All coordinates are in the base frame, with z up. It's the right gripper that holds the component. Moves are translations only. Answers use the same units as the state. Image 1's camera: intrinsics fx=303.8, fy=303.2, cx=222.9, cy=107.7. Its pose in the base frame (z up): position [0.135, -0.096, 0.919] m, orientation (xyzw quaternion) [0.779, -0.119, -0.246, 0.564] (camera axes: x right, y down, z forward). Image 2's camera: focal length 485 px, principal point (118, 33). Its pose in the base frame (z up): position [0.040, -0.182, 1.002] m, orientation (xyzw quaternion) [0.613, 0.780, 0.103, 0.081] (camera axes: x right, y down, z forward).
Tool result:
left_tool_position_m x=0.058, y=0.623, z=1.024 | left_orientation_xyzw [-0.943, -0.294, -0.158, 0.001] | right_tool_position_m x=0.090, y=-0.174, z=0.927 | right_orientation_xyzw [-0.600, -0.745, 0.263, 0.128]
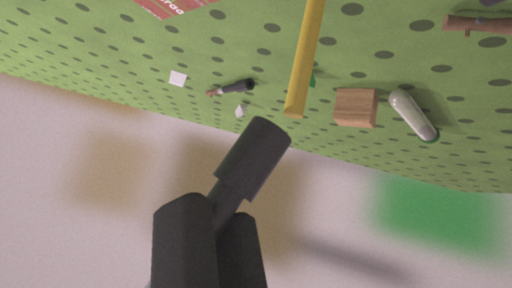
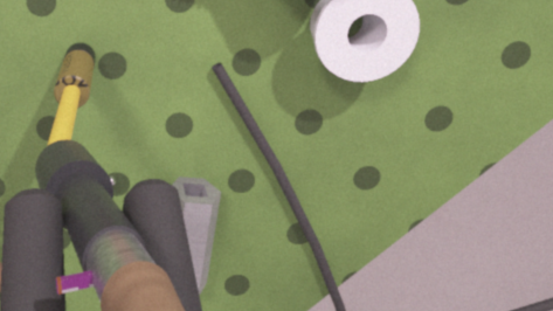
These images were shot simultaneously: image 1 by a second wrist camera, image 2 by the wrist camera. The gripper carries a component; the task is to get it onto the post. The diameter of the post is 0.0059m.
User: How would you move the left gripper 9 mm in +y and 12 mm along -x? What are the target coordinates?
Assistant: x=0.046, y=0.632, z=1.024
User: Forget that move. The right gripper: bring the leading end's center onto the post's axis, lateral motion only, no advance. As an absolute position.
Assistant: x=0.094, y=-0.177, z=0.927
